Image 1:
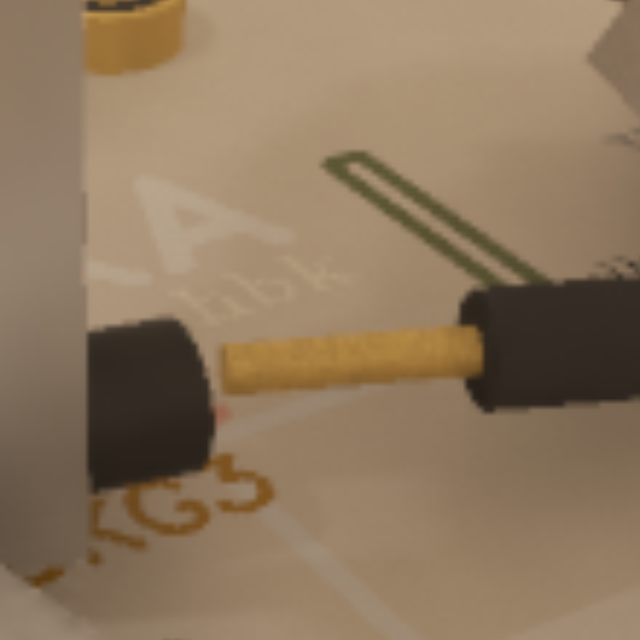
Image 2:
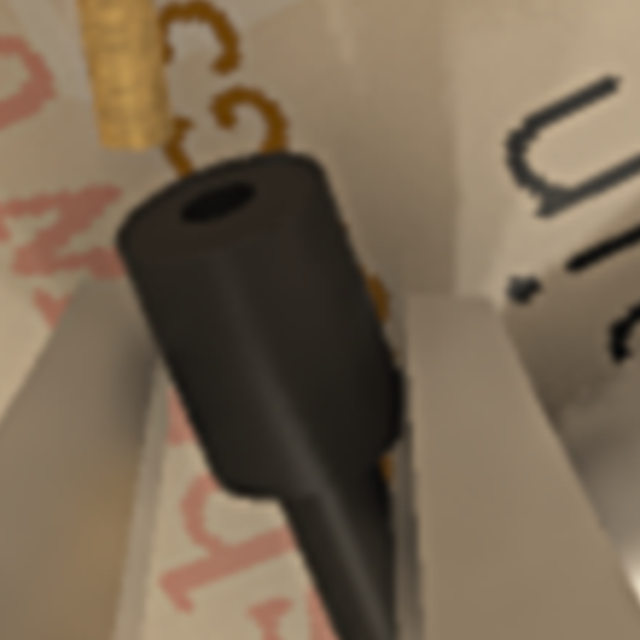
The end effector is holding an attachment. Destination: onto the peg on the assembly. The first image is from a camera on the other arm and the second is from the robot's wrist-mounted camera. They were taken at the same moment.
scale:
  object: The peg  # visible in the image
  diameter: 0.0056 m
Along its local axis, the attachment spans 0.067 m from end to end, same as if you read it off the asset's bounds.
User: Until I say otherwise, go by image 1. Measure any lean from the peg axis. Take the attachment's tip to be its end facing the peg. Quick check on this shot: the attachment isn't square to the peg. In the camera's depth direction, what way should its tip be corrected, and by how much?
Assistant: Toward the camera, 10°
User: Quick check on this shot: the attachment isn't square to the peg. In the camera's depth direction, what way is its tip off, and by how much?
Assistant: Away from the camera, 10°
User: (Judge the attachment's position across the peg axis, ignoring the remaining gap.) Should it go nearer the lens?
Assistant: No
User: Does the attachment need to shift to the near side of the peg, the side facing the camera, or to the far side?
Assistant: far
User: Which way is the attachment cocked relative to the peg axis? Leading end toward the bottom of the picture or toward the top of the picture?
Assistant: Up
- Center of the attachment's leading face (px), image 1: [183, 393]
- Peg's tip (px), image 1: [223, 370]
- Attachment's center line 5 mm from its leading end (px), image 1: [139, 402]
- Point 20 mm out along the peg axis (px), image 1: [40, 385]
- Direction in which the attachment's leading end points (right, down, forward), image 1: [0.94, -0.12, 0.33]
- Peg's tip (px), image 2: [137, 135]
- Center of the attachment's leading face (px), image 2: [218, 203]
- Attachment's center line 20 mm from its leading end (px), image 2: [305, 424]
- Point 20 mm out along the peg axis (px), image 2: [177, 369]
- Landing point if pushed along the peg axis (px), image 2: [207, 133]
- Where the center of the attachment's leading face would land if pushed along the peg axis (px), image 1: [235, 389]
